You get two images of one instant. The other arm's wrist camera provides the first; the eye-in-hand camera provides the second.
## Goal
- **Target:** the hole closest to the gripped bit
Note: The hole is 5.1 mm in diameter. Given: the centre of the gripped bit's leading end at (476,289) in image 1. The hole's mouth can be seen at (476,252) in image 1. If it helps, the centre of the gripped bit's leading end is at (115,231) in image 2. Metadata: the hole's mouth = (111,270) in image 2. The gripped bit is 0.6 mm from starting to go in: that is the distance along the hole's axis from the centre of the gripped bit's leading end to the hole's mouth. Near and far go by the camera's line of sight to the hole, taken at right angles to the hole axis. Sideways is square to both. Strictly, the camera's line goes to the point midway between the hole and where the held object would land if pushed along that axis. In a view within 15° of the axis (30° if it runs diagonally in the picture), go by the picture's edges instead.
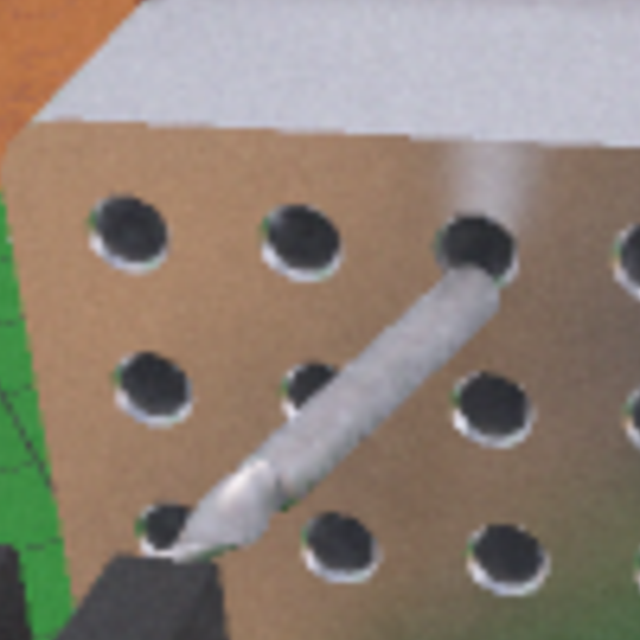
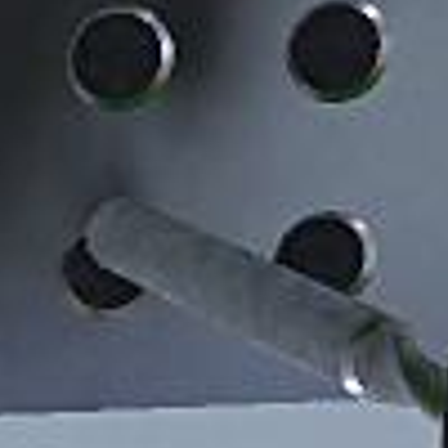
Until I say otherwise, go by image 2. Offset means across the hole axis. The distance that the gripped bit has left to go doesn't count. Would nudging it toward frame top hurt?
Yes
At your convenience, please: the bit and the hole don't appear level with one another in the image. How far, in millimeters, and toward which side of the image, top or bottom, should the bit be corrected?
Toward the bottom, 2.5 mm
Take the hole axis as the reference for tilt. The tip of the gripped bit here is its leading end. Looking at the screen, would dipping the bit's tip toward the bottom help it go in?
No
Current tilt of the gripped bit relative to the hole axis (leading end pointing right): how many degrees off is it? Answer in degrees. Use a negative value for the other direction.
-14
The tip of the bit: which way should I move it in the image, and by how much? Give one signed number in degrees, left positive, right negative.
-14°
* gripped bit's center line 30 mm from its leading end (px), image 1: (227,521)
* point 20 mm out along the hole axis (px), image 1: (386,399)
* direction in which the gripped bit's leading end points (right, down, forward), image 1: [0.39, -0.45, 0.80]
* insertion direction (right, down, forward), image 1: [0.15, -0.45, 0.88]
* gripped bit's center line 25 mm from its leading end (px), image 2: (370,354)
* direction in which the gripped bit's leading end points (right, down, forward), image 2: [-0.29, -0.25, 0.92]
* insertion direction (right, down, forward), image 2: [-0.05, -0.30, 0.95]
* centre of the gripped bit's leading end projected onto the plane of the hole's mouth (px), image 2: (113,228)
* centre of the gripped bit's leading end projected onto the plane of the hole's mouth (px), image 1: (479,285)
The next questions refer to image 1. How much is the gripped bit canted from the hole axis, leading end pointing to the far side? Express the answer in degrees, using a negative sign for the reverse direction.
-9
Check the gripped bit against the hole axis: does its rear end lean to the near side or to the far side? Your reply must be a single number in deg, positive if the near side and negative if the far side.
-9
